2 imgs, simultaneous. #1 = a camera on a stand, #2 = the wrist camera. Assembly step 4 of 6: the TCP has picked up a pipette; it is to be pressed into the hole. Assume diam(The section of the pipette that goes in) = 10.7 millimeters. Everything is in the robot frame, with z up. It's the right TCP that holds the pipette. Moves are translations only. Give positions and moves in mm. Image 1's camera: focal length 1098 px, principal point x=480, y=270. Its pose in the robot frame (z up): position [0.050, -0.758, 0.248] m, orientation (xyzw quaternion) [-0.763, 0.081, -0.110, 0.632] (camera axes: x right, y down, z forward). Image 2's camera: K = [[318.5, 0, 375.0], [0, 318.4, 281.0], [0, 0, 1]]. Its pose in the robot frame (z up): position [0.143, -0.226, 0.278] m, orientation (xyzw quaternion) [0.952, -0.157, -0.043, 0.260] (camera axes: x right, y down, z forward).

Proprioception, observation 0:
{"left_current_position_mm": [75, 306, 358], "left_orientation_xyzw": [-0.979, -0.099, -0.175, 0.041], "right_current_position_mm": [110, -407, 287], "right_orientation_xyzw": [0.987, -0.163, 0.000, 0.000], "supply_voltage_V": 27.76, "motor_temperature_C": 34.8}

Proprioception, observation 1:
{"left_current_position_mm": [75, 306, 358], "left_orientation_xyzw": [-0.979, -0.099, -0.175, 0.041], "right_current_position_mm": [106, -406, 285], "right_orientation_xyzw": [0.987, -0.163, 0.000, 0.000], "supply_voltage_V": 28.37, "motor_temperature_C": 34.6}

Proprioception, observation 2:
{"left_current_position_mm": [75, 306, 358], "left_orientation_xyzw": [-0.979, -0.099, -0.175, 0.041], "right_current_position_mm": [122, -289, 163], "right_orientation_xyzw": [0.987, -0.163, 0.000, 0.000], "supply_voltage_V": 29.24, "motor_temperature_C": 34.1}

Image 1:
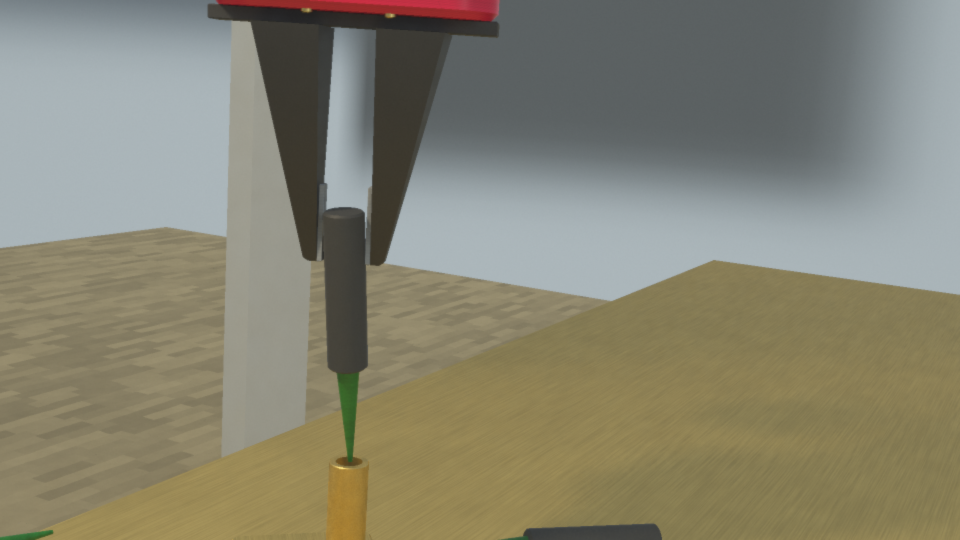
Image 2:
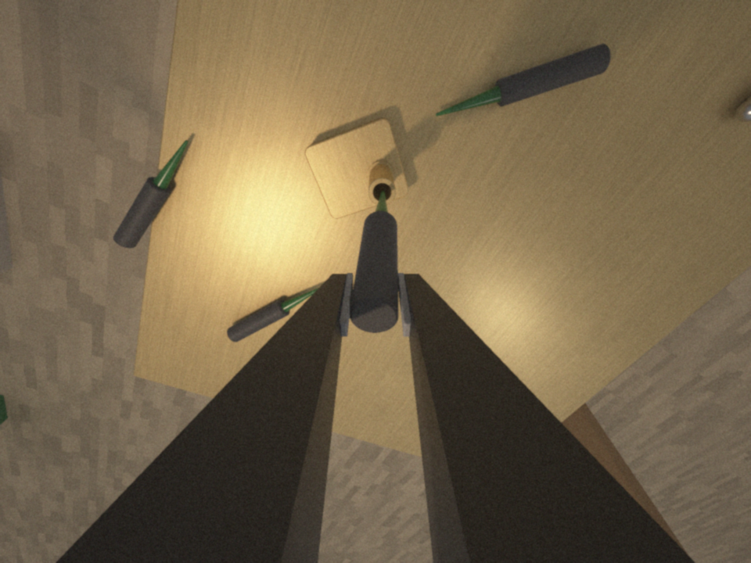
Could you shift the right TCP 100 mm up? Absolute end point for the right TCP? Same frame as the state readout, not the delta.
[122, -289, 263]
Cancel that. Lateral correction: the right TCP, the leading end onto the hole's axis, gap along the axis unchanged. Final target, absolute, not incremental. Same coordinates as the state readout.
[122, -289, 163]
